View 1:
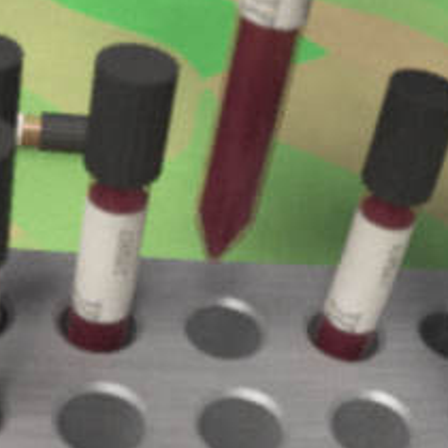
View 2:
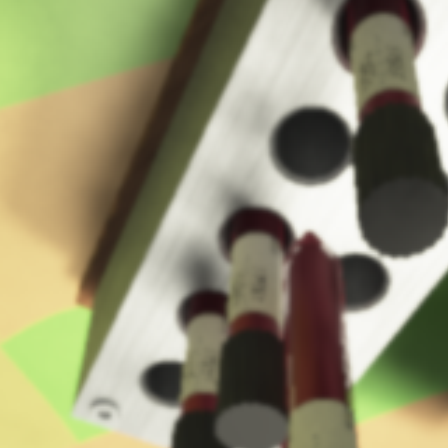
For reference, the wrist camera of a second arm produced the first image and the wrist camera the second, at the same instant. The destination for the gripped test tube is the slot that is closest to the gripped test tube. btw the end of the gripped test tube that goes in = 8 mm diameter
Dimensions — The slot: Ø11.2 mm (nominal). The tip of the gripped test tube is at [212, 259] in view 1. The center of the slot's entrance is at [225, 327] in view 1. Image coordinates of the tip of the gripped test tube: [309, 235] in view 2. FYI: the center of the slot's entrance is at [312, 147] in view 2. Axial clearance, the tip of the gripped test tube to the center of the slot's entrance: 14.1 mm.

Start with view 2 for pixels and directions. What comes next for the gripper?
Move the gripped test tube 0.0050 m toward the camera. Then guide it straight in.
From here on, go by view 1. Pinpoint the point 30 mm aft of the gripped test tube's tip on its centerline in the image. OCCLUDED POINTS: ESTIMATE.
[261, 62]
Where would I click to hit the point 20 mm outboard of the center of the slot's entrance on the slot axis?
[254, 217]
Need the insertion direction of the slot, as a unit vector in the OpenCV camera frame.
[-0.09, 0.85, 0.52]
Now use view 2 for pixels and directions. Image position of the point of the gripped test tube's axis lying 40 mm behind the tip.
[323, 445]
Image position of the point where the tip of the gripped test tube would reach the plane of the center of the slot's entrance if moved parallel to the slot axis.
[307, 178]
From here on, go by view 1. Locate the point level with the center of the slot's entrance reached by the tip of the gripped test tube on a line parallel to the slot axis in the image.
[194, 335]
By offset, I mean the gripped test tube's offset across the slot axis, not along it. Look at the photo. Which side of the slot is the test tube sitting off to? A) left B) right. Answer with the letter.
A
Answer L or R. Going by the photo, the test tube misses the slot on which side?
L
